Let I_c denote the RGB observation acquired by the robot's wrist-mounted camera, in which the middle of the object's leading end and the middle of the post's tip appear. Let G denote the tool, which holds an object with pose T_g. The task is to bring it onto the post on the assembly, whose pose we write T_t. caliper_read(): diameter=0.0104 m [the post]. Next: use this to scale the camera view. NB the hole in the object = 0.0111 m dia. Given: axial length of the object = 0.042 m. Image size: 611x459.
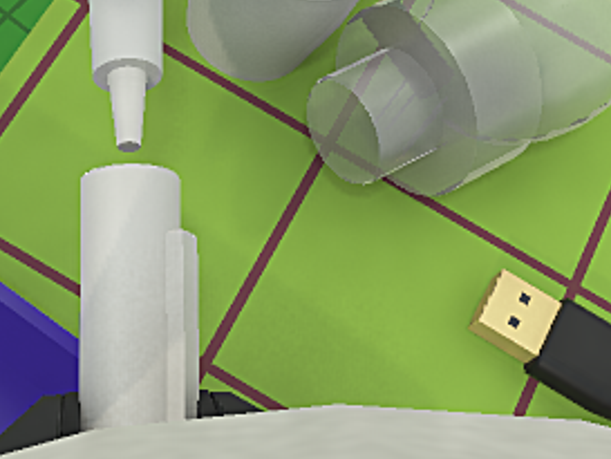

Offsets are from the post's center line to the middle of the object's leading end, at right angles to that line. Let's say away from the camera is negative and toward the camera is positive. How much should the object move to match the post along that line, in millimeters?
+1.4 mm

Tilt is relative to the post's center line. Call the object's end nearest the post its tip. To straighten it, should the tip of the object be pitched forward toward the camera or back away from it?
The tip should be pitched back away from the camera.

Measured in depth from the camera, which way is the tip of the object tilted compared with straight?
Toward the camera

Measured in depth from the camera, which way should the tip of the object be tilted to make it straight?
Away from the camera
